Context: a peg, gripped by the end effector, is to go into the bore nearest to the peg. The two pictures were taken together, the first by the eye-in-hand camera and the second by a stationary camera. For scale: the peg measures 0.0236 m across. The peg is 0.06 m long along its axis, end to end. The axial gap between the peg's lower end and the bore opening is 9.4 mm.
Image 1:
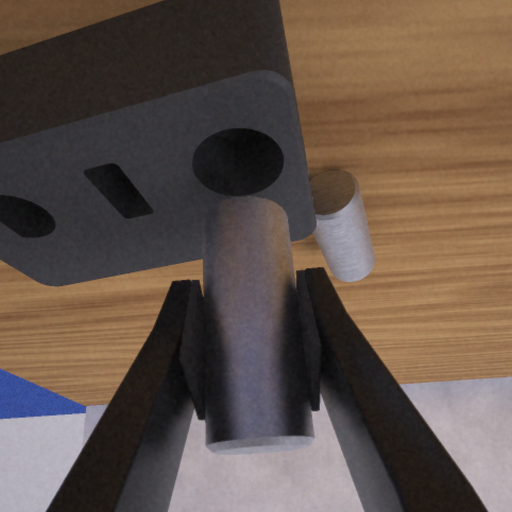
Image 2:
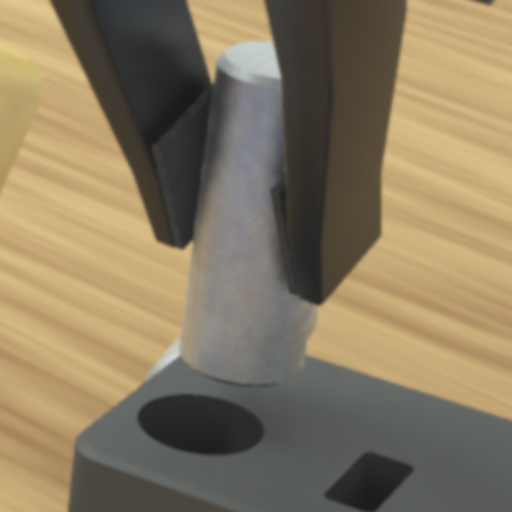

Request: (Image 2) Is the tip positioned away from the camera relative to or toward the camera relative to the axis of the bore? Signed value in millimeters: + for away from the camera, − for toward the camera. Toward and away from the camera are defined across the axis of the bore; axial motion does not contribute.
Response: +9.5
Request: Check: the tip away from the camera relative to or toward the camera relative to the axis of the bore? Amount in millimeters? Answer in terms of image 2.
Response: away, 9.5 mm
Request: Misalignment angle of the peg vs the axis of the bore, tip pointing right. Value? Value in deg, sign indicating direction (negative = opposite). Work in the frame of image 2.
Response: 0
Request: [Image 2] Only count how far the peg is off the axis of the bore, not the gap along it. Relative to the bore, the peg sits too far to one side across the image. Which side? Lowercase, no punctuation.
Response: right
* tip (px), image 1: (244, 220)
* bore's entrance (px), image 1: (238, 165)
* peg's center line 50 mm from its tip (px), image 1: (257, 402)
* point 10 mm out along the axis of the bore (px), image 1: (240, 196)
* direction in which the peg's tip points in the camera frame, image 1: [-0.07, -0.91, 0.41]
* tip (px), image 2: (240, 361)
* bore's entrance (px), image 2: (200, 423)
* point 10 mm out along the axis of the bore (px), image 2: (207, 376)
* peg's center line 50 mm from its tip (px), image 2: (275, 113)
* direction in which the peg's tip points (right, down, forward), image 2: [-0.07, 0.90, 0.43]
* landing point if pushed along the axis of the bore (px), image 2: (233, 405)
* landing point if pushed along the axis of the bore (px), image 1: (243, 193)
